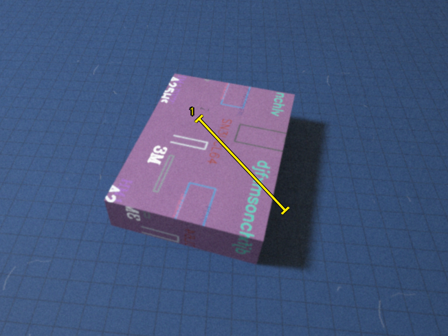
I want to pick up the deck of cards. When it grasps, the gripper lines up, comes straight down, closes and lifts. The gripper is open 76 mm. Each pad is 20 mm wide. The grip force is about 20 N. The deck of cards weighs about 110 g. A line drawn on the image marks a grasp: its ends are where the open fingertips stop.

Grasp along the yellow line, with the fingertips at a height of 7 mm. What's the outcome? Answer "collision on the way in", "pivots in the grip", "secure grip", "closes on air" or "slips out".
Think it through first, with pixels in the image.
Open fingertips: (198, 118) and (285, 210)
Way in: a finger hits the deck of cards at (215, 94).
Answer: collision on the way in
